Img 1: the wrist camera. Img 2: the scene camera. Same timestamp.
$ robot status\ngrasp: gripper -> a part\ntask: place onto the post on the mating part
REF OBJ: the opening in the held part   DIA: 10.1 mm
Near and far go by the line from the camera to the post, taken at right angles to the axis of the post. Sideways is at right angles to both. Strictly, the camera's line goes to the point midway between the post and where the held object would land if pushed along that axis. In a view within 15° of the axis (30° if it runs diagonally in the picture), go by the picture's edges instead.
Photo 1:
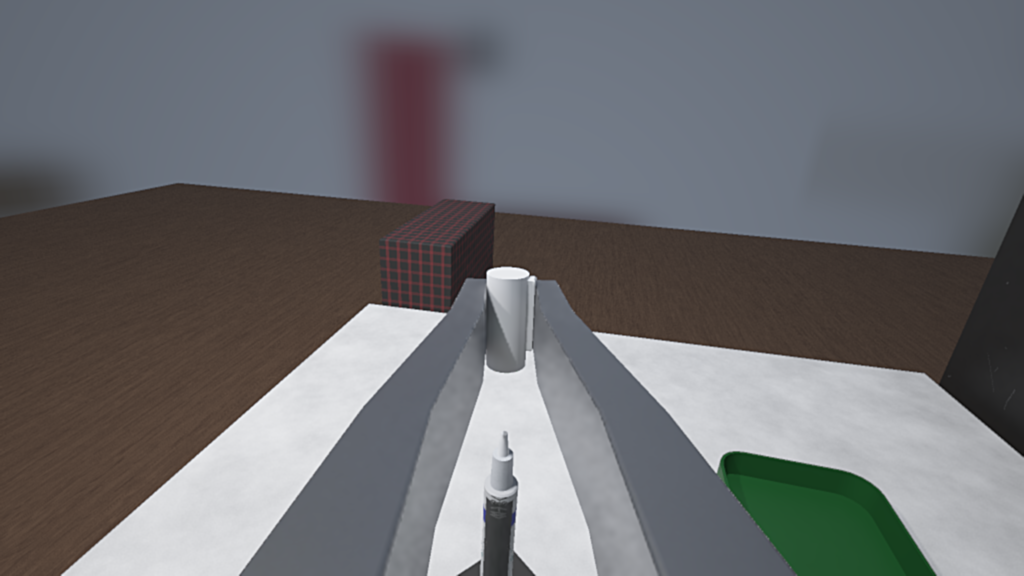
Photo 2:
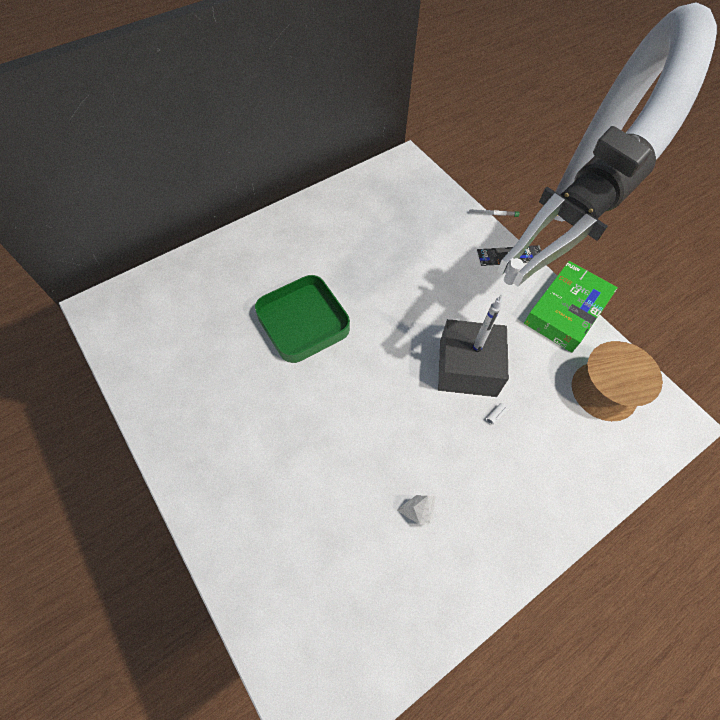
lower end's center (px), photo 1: (505, 364)
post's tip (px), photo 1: (504, 433)
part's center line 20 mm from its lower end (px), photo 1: (507, 310)
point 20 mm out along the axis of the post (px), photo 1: (506, 387)
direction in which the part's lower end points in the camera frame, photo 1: [-0.03, 0.95, 0.30]
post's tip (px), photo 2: (501, 295)
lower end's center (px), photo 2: (509, 280)
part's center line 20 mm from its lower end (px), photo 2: (513, 270)
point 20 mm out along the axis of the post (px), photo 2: (505, 285)
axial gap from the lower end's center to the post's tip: 30 mm
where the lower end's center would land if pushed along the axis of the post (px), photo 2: (502, 295)
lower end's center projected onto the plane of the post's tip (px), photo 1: (501, 434)
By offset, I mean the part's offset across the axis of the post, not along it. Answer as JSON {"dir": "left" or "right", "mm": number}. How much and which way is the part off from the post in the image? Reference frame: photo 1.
{"dir": "left", "mm": 1}
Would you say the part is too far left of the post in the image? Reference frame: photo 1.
Yes
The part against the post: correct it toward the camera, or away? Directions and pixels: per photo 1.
away
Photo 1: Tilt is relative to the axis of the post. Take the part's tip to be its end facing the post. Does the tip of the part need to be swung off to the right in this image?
No.
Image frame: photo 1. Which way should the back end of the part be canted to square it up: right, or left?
It should be canted right.
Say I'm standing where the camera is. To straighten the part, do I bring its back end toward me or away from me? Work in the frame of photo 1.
Toward
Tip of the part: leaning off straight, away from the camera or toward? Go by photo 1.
Toward
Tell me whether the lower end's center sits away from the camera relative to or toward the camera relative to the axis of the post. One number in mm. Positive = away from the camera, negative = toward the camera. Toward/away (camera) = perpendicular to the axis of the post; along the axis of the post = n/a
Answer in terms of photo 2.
1
